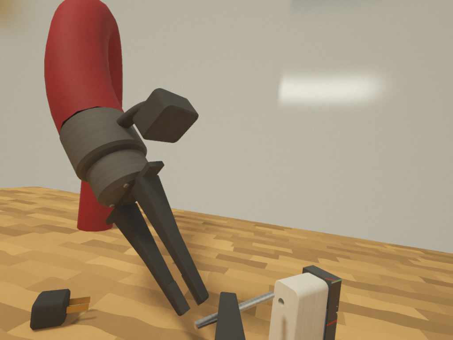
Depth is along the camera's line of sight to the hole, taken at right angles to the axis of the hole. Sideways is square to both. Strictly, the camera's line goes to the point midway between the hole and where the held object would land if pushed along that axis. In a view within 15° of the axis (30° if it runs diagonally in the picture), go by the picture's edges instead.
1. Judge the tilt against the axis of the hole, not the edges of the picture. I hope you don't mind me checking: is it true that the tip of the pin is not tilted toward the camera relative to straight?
No

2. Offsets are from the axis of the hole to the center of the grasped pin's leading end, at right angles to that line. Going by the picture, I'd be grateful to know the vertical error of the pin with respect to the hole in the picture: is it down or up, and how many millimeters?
Up, 5.8 mm

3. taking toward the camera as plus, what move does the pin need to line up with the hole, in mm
-7.1 mm

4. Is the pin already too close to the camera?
Yes

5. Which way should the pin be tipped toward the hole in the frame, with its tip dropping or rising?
dropping

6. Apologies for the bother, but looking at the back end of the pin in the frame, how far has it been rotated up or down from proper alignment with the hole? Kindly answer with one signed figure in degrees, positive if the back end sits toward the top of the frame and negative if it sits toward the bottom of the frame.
-3°
